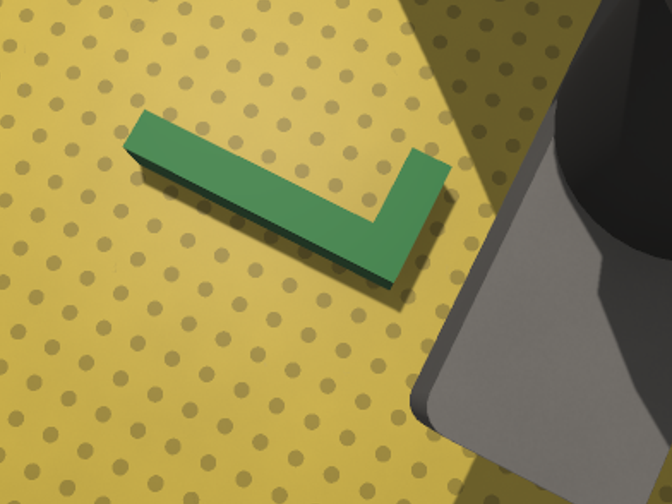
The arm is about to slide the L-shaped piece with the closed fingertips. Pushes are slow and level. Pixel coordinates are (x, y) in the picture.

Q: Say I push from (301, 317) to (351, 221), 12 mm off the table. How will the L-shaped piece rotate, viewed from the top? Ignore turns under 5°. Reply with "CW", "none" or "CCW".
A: CCW
